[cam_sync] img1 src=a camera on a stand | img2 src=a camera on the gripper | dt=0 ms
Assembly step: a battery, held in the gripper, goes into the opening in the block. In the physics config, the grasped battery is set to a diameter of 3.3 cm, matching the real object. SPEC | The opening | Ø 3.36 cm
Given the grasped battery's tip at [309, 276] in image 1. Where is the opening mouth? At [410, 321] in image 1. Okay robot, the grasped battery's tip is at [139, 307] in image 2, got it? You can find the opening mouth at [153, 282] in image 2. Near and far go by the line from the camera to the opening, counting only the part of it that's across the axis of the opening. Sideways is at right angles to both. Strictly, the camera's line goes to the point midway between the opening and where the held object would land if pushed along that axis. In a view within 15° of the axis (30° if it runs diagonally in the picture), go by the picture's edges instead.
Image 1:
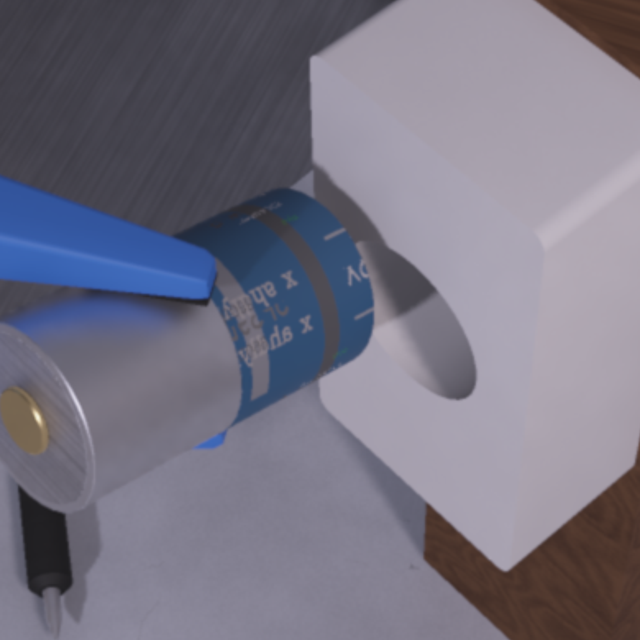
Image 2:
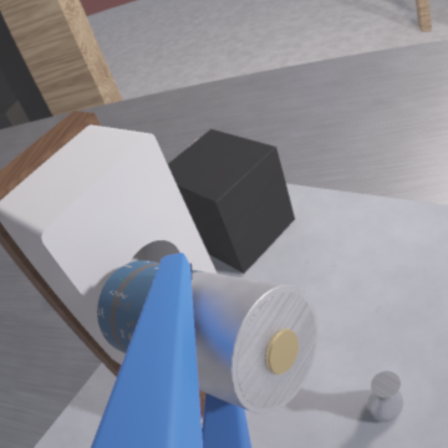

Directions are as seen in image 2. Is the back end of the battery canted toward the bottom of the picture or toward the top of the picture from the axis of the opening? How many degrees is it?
5.4° up

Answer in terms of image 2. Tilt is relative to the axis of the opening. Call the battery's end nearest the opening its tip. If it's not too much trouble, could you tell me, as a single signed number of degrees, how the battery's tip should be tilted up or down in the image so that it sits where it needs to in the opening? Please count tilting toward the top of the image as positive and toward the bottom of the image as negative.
+5.4°

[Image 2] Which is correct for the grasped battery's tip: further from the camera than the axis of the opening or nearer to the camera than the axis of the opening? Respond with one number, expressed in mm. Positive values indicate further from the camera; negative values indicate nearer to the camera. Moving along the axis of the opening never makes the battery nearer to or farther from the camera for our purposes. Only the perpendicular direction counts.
-13.0

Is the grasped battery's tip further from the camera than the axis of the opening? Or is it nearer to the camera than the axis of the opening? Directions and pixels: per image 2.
nearer

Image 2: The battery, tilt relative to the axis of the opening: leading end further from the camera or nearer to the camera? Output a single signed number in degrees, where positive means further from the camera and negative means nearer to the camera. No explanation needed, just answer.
13.8

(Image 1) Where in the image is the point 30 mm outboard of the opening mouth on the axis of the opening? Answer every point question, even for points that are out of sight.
[282, 417]

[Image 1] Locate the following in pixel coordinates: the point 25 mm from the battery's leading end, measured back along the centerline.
[200, 331]

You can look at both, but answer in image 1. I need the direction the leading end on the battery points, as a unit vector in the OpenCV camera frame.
[0.71, -0.38, 0.59]

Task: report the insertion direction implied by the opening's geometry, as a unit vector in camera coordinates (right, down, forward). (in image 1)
[0.74, -0.55, 0.39]

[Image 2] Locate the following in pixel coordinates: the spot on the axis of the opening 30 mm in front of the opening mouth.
[215, 308]

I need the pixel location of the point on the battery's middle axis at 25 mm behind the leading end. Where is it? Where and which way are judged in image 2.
[185, 323]

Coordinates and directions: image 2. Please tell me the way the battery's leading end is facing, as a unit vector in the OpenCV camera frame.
[-0.66, 0.08, 0.74]

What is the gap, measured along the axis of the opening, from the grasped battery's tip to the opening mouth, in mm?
10.4

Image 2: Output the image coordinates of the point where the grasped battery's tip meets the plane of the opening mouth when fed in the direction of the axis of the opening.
[119, 297]

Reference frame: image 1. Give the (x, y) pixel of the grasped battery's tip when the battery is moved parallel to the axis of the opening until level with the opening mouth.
[353, 244]

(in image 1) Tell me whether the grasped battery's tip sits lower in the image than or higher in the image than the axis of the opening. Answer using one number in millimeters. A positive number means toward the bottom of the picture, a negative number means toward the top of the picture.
-16.8
